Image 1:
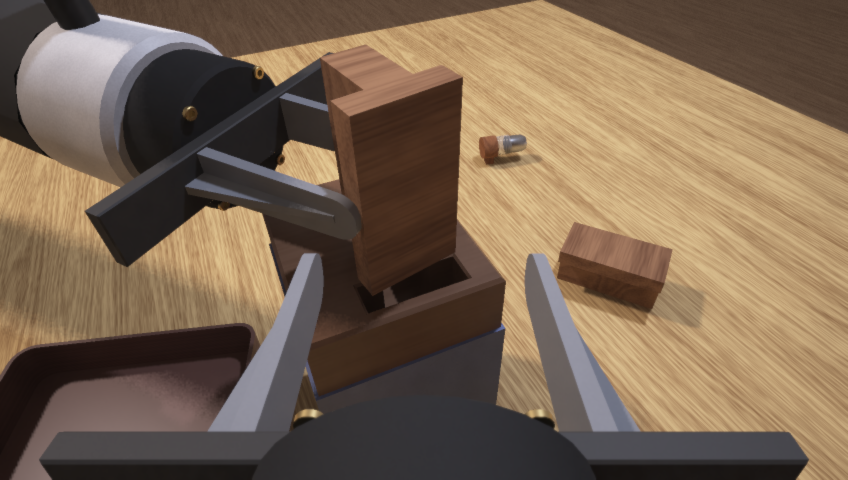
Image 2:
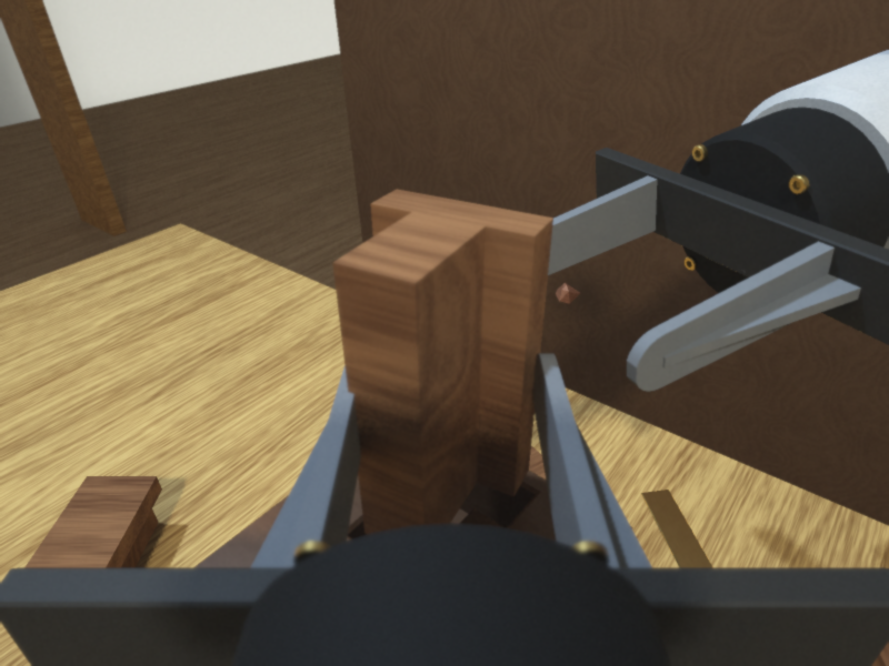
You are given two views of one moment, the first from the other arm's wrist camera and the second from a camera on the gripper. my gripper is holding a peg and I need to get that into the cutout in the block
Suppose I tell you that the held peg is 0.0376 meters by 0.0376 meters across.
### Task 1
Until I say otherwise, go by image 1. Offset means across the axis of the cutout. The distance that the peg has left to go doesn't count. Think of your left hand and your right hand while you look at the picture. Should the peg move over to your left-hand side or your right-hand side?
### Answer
It should move over to the right-hand side.
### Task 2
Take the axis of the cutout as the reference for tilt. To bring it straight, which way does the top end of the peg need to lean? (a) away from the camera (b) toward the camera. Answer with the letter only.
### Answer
a
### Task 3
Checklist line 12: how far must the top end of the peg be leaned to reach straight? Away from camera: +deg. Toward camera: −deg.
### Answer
2°
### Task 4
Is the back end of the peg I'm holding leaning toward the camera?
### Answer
Yes.
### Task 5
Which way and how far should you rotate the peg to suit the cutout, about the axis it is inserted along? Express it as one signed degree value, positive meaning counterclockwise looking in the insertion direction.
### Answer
-12°
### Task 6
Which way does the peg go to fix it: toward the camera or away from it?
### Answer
Toward the camera, 1 mm.
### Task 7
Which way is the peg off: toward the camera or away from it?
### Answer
Away from the camera, 1 mm.
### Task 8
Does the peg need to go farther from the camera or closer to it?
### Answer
Closer to the camera, by 1 mm.
